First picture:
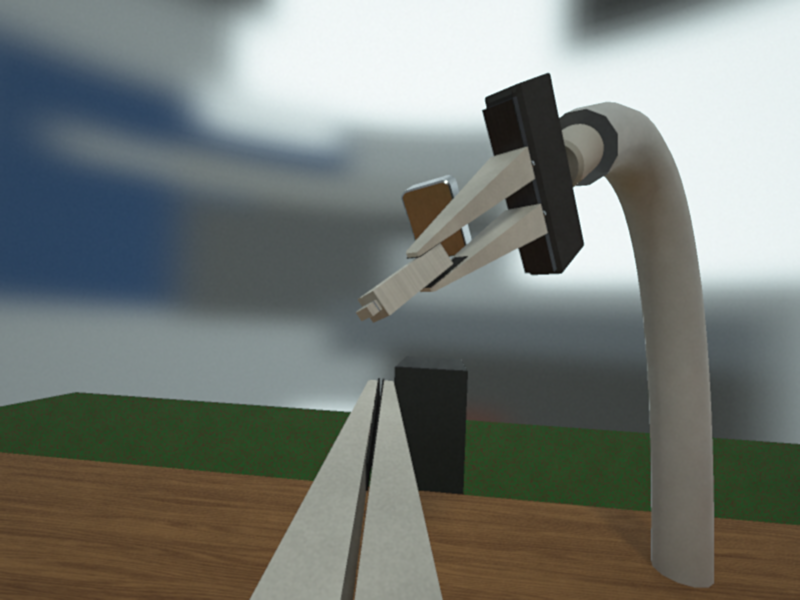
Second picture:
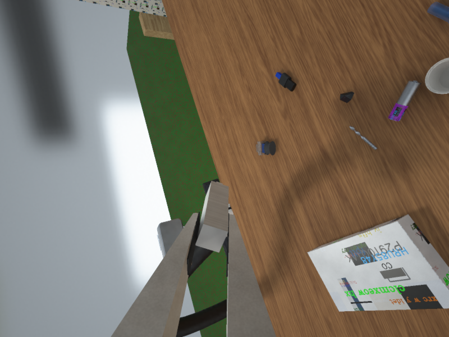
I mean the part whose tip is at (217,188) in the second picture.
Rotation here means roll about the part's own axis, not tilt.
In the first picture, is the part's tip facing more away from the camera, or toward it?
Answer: Toward
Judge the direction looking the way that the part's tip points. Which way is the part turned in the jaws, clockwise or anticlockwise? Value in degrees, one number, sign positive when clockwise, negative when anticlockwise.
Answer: 18
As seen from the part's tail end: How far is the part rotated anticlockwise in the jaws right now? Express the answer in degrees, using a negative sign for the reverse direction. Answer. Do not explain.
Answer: -18
